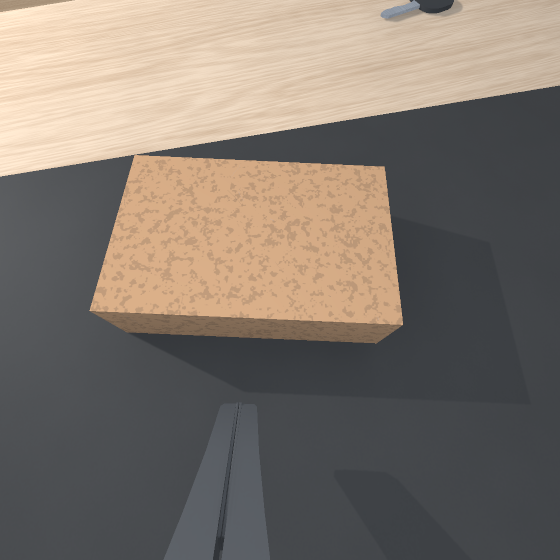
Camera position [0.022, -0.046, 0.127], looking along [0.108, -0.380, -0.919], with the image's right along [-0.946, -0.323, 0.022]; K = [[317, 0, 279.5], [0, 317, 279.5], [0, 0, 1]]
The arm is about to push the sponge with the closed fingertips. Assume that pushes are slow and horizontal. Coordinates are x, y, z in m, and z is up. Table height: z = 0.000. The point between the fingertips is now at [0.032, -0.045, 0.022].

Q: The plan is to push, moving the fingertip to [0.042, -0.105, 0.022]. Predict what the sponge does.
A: It slides, and turns counterclockwise by about 10° (seen from above).
